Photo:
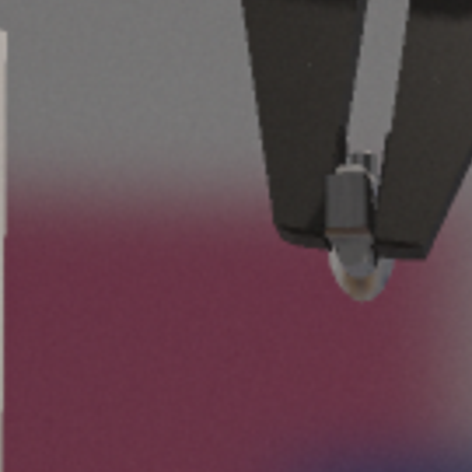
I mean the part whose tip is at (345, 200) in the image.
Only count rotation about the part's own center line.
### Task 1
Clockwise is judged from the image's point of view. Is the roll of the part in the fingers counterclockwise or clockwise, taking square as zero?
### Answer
counterclockwise
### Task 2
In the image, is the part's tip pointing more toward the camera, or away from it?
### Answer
toward
